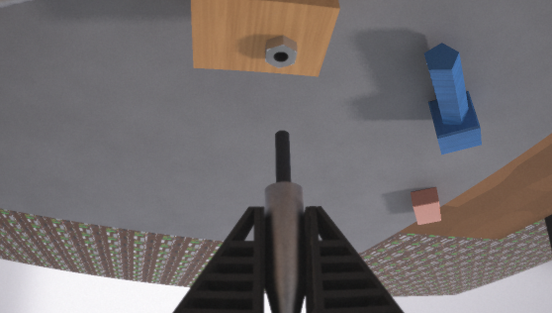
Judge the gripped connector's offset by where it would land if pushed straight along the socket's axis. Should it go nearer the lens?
Yes

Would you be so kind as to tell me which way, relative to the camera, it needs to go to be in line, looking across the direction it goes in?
Toward the camera

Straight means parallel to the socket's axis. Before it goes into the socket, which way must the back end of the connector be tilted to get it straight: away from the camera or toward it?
The back end must be tilted 1.8° away from the camera.

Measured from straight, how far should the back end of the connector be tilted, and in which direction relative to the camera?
1.8°, away from the camera
